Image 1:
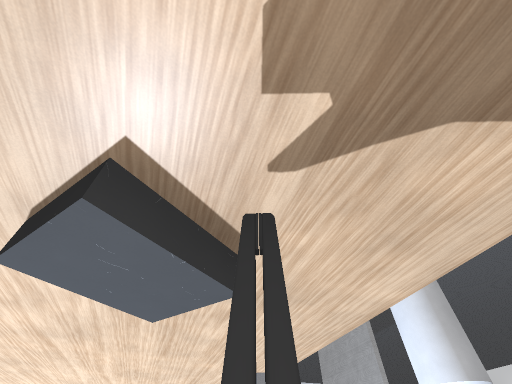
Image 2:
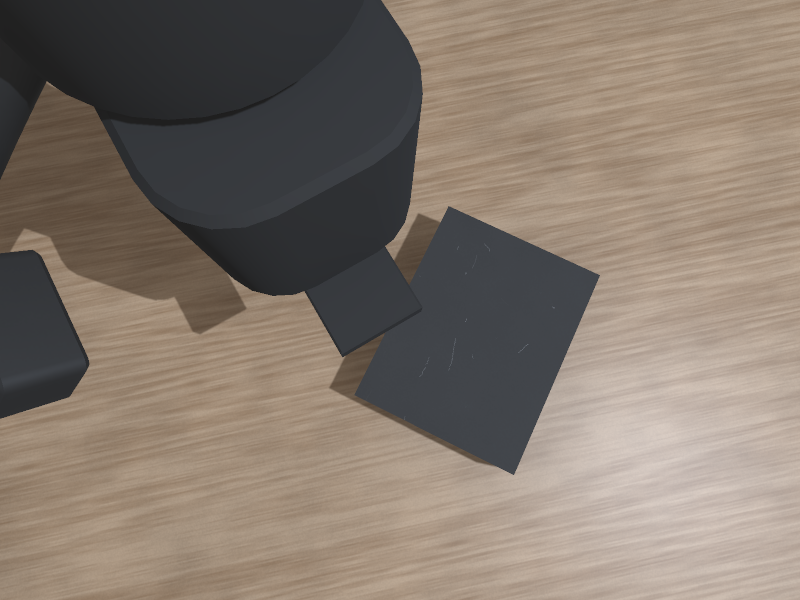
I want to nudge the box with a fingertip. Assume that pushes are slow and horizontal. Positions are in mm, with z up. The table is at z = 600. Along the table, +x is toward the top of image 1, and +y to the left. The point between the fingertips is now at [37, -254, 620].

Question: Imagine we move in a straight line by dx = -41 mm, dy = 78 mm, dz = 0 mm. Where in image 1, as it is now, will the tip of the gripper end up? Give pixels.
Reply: [104, 269]

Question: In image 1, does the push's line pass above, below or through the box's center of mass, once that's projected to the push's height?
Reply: Above it

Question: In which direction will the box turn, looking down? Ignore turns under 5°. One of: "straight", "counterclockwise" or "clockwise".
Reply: counterclockwise

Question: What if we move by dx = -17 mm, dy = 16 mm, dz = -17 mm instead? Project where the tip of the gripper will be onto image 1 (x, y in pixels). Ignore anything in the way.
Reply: [225, 212]

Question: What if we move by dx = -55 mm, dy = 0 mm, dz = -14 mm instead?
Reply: [257, 259]

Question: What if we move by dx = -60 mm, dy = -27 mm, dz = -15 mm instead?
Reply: [301, 263]
